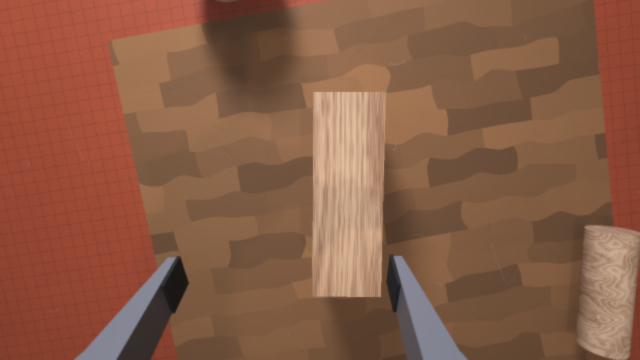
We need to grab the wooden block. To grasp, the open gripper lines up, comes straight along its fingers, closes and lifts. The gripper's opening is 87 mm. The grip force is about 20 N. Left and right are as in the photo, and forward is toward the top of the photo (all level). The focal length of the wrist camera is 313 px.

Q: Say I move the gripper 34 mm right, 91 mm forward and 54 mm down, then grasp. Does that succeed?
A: No

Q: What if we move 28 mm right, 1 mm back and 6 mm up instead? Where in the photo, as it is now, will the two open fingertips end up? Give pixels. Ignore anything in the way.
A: (247, 277) and (460, 276)

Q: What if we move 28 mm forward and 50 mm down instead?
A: (220, 190) and (371, 188)

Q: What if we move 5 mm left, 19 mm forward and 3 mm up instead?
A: (167, 228) and (376, 226)

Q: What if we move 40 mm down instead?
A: (216, 242) and (373, 241)

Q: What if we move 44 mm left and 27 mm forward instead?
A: (80, 208) and (284, 206)

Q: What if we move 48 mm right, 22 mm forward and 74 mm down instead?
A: (306, 194) and (439, 193)

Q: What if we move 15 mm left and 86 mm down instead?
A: (217, 223) and (341, 222)
